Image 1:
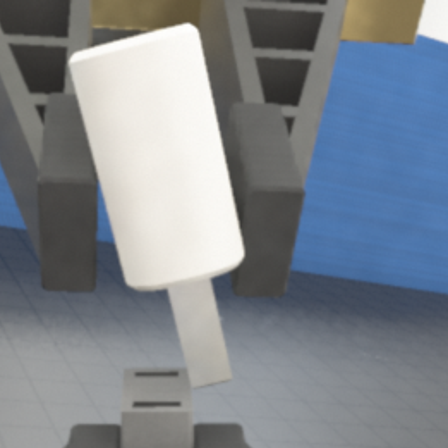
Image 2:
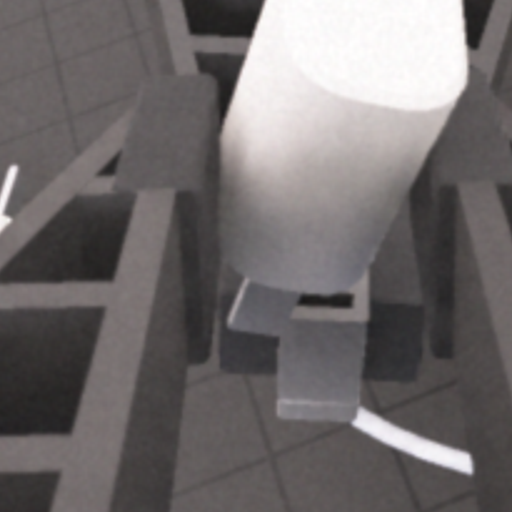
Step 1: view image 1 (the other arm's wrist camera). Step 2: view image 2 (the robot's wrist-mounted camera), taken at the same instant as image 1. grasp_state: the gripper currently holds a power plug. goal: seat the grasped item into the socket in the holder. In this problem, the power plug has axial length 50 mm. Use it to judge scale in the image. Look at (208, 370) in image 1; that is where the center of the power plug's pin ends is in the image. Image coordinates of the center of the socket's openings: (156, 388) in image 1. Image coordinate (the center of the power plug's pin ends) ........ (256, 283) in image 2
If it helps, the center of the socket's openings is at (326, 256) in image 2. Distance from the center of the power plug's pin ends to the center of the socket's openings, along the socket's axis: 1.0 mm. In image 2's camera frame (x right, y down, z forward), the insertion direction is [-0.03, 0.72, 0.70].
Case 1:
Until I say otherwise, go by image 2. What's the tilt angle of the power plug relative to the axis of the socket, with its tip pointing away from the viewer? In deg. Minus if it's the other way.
+1
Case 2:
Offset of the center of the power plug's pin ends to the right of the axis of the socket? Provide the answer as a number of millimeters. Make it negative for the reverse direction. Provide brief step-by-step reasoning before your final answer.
Tip at (256, 283), socket at (326, 256)
Gap along the axis ≈ 1.0 mm
Pushed straight in, it lands at (256, 287)
Its miss has a component of 68.6 px to the left
Scale that way ≈ 8.16 px/mm
Offset = 68.6 / 8.16 = 8.4 mm
Final answer: -8.4
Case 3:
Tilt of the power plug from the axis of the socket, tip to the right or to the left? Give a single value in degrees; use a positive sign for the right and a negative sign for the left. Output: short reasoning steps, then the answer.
Tip at (256, 283)
30 mm back along its center line: (323, 126)
If it were straight, that would be at (256, 113)
The difference has a component of 66.6 px to the right
At about 9.55 px/mm, that's 66.6 / 9.55 = 7.0 mm
Its back end leans asin(7.0 / 30) = 13° that way, so its tip points to the left
Final answer: -13
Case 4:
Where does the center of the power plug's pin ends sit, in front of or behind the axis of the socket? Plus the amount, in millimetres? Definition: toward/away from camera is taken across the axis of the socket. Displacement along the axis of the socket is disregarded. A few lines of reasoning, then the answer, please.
Image 2: tip at (256, 283), socket at (326, 256)
Image 1: tip at (208, 370), socket at (156, 388)
Let g be the gap along the axis, d the offset away from image 2's camera, and s the offset to the right in image 2
s ≈ -8.4 mm
In image 2 it looks -3.7 mm out along the axis: 0.59 g + 0.8 d + 0.03 s = -3.7
In image 1 it looks 2.7 mm out along the axis: 0.93 g - 0.36 d - 0.01 s = 2.7
Solving: g = 0.9 mm, d = -5.0 mm
Final answer: 5.0 mm in front
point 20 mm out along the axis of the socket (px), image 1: (155, 259)
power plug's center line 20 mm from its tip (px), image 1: (179, 248)
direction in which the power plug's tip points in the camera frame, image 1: [0.23, 0.90, 0.36]
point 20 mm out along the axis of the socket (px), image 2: (333, 149)
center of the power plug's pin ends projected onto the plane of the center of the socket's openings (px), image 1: (208, 376)
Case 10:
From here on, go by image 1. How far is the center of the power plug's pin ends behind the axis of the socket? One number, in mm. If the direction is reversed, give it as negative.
+5.4
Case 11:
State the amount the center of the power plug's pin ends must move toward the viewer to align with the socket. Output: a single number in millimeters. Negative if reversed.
+5.4
